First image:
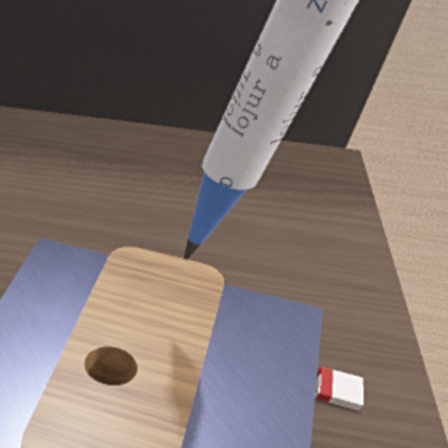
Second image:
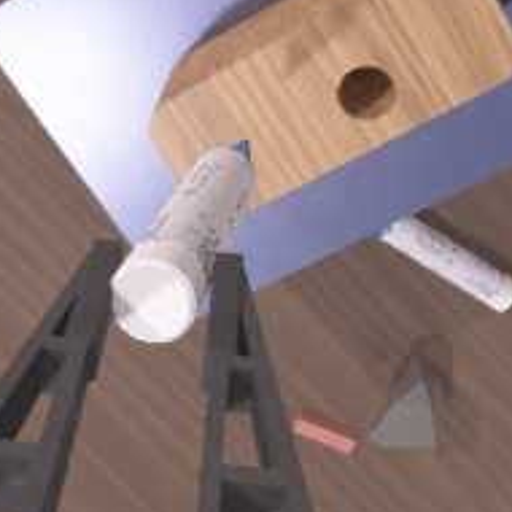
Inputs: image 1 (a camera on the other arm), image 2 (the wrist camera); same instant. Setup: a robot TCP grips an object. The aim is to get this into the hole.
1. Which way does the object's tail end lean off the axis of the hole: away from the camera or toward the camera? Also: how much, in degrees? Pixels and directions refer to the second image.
Toward, 8 deg

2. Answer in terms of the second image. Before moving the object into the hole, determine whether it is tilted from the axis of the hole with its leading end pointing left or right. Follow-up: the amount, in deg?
Right, 5 deg

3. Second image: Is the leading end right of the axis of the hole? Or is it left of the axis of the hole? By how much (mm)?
Left, 32.2 mm

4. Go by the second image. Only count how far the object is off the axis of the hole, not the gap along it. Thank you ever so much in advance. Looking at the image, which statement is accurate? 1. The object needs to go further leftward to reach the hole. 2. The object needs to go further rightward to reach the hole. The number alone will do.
2

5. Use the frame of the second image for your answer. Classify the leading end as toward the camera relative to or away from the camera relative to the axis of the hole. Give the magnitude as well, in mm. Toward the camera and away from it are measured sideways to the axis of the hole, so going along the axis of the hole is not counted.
Away, 6.3 mm

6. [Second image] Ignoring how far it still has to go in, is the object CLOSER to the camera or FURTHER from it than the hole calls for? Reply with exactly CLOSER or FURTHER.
FURTHER
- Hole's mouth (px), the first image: [110, 365]
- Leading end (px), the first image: [185, 258]
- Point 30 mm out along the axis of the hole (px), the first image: [124, 291]
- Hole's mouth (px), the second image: [366, 93]
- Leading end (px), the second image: [246, 142]
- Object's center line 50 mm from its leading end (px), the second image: [207, 208]
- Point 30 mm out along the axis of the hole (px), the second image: [371, 137]
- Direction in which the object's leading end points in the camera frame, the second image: [0.20, -0.19, 0.96]
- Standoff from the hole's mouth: 23.0 mm
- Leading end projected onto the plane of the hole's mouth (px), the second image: [252, 108]
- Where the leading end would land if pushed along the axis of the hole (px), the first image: [170, 313]
